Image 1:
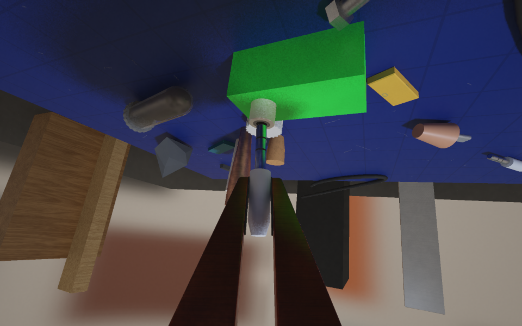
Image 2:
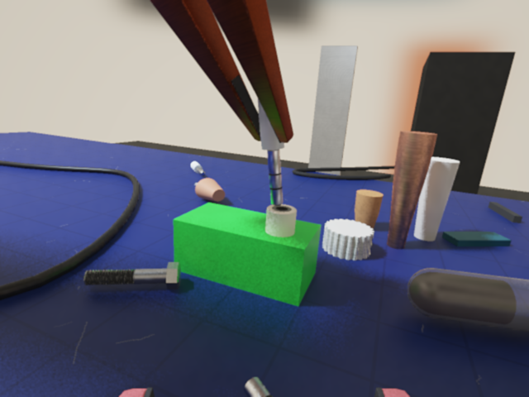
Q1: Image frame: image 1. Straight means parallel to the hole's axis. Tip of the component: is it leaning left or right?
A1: Left.
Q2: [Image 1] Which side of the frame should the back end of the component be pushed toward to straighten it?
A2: Left
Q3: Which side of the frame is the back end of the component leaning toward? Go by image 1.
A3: Right
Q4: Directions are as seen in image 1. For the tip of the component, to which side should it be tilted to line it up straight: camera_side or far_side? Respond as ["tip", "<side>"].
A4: ["tip", "camera_side"]
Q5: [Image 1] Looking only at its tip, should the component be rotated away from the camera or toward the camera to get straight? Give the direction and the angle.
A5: Toward the camera, 7°
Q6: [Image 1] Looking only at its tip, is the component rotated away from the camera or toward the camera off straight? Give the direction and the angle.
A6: Away from the camera, 7°
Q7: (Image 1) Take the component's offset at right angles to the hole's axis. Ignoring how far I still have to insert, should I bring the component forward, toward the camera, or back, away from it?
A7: I should bring it back.
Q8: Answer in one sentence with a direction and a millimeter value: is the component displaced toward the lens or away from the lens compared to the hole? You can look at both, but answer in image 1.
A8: It is displaced 4 mm toward the lens.
